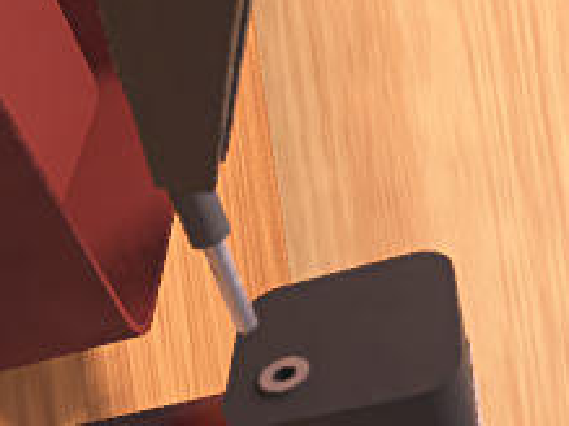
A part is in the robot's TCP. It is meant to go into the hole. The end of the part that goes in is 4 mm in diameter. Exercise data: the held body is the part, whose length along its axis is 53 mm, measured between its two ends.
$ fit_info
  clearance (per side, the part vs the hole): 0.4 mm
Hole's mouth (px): (284, 374)
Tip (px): (248, 328)
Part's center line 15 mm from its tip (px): (217, 253)
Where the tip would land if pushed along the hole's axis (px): (268, 377)
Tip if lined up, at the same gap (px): (264, 324)

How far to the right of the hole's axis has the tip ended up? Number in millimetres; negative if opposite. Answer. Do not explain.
-3.0

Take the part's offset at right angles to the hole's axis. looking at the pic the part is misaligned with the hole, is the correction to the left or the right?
to the right

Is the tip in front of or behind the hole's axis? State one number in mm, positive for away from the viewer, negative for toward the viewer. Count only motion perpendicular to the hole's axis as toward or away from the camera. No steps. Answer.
+1.0
